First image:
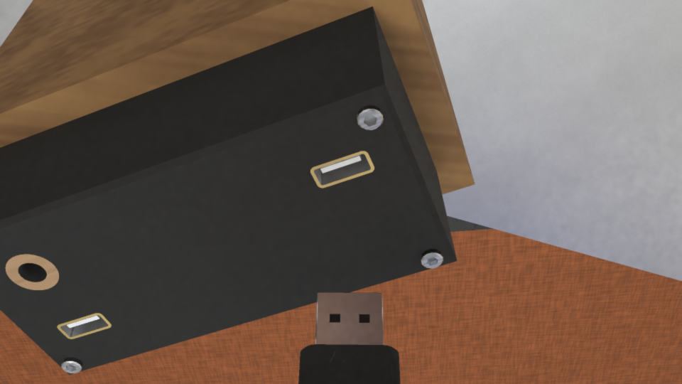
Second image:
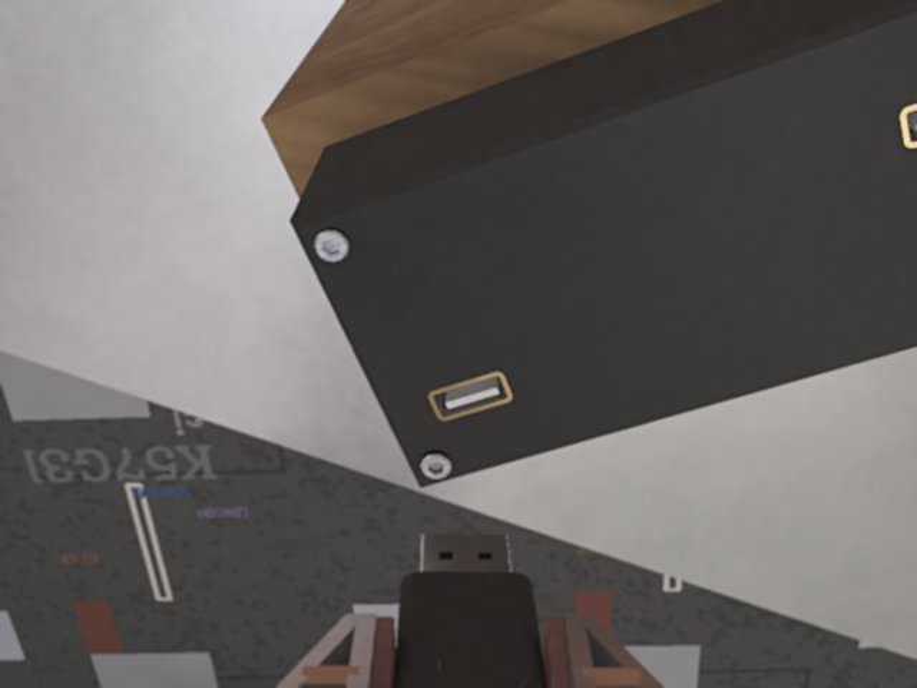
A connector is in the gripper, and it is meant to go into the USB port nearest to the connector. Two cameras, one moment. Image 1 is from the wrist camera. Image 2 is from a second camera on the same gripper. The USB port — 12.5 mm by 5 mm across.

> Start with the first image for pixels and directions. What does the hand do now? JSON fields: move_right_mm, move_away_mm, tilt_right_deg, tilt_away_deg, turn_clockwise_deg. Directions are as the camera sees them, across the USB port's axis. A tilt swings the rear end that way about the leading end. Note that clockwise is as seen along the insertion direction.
{"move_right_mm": 0.1, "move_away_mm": 0.1, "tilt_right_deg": 3, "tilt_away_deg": -8, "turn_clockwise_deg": -21}
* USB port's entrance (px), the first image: [342, 169]
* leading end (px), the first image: [349, 298]
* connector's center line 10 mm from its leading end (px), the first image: [349, 346]
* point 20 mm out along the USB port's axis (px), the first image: [345, 228]
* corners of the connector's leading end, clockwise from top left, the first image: [317, 291], [382, 292], [381, 305], [317, 304]
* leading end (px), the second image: [464, 547]
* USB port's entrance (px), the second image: [470, 396]
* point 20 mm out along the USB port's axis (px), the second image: [467, 464]
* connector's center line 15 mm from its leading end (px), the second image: [466, 612]
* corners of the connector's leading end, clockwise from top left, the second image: [421, 533], [507, 533], [506, 561], [421, 560]
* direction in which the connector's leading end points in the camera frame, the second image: [-0.01, -0.36, 0.93]
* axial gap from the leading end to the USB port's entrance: 39.4 mm
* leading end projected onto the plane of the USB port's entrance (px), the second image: [470, 396]
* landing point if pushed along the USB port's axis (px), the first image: [342, 169]

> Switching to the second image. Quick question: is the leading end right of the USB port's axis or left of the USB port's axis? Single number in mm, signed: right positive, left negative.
0.1

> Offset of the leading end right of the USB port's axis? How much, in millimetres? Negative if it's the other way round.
0.1
